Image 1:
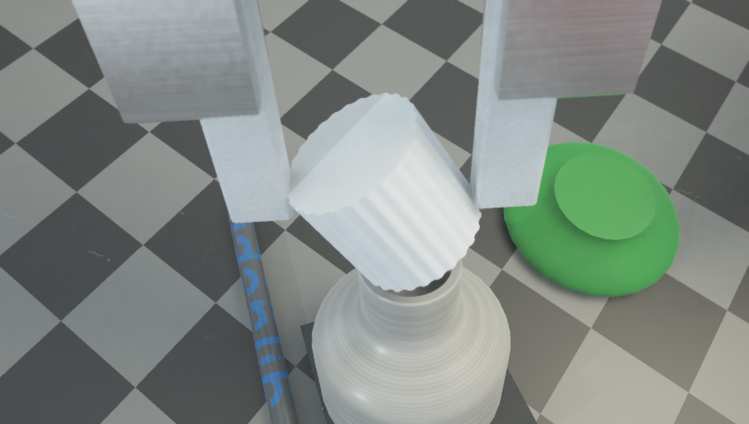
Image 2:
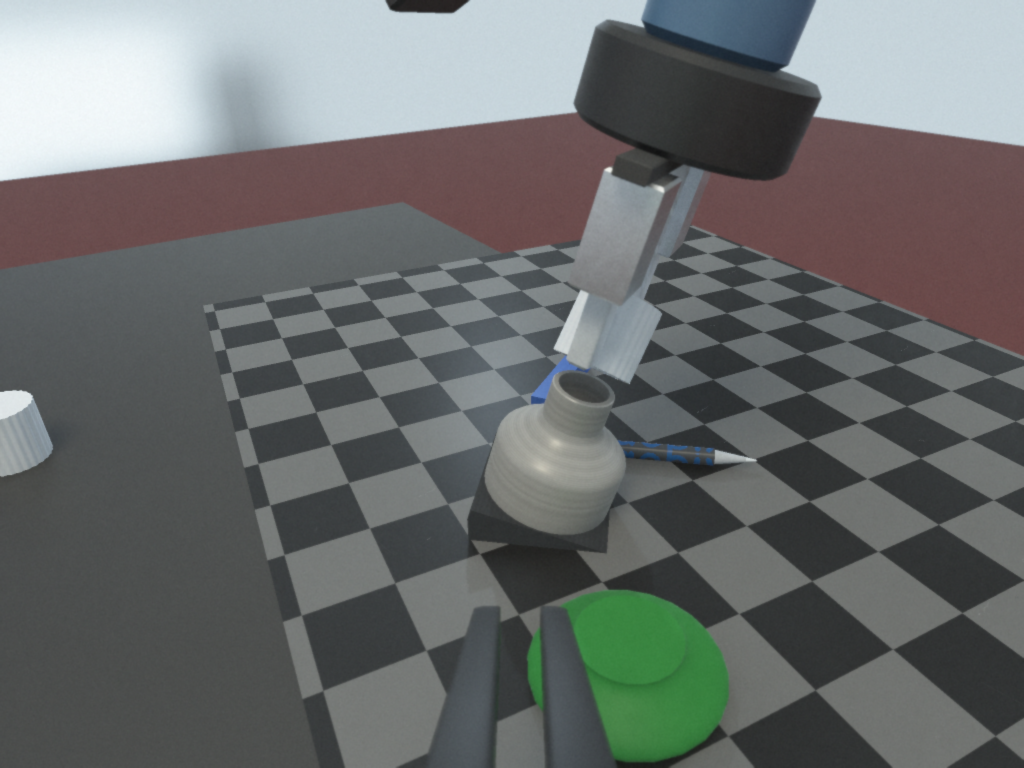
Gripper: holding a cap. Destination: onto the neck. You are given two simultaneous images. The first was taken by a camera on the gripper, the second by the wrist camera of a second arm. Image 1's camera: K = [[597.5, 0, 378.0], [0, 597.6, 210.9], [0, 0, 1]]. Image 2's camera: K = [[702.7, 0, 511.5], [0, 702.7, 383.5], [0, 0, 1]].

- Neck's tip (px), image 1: (409, 262)
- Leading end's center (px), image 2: (591, 366)
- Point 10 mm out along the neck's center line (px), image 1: (409, 235)
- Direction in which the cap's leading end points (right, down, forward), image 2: [-0.42, 0.91, 0.04]

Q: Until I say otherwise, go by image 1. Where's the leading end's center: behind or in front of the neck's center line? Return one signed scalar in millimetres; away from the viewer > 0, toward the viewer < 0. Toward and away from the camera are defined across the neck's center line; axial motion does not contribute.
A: +0.2
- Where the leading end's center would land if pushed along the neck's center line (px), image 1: (417, 261)
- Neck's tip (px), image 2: (584, 387)
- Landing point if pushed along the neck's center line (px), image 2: (582, 389)
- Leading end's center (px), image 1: (417, 231)
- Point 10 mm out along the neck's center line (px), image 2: (591, 366)
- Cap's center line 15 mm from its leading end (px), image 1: (385, 193)

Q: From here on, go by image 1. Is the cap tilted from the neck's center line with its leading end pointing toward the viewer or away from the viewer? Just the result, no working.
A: Away

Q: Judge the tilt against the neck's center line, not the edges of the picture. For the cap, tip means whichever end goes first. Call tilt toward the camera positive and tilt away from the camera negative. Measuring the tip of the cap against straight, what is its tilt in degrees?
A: -2.8°
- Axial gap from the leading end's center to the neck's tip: 11.0 mm
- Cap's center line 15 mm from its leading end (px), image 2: (607, 331)

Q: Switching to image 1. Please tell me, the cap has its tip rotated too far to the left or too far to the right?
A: Too far to the right.

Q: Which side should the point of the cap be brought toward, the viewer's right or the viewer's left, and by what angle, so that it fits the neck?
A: The viewer's left, 29.1°

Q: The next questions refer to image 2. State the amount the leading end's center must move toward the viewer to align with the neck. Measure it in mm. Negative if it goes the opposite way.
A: -2.0

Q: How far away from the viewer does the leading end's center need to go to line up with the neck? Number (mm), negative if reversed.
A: +2.0
